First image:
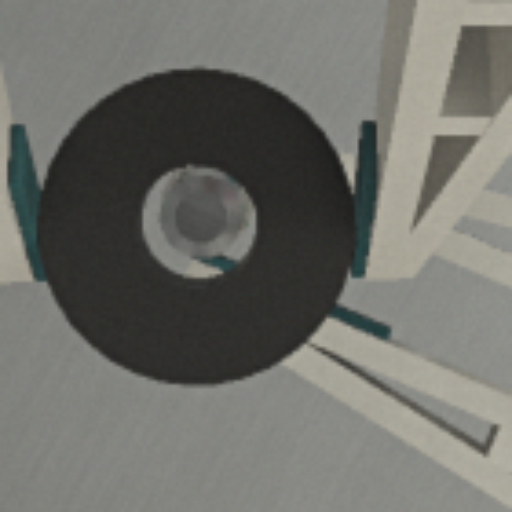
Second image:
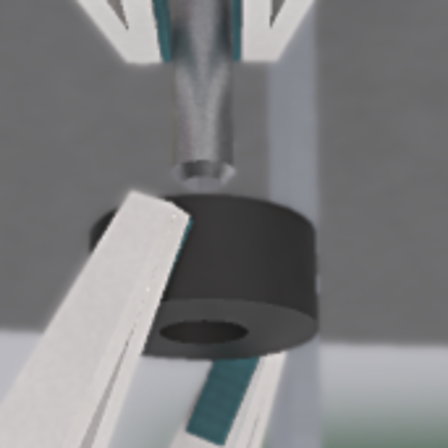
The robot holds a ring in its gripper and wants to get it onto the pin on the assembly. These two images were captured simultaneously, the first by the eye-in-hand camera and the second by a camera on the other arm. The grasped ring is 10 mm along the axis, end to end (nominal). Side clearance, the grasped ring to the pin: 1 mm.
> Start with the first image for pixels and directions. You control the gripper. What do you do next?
It's lined up and straight, so slide it straight on.
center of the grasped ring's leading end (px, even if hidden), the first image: [199, 220]
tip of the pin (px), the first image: [200, 217]
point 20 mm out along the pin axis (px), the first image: [194, 232]
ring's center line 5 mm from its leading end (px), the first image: [197, 224]
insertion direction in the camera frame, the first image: [0.01, -0.18, 0.98]
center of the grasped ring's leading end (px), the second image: [203, 233]
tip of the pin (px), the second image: [202, 184]
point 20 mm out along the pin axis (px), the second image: [204, 387]
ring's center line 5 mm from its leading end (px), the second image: [203, 283]
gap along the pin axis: 5 mm
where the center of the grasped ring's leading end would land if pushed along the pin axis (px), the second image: [202, 184]
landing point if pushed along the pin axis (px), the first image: [200, 217]
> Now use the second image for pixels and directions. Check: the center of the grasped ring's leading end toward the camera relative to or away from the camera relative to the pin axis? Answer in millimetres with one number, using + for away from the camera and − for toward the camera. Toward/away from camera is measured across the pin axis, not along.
0
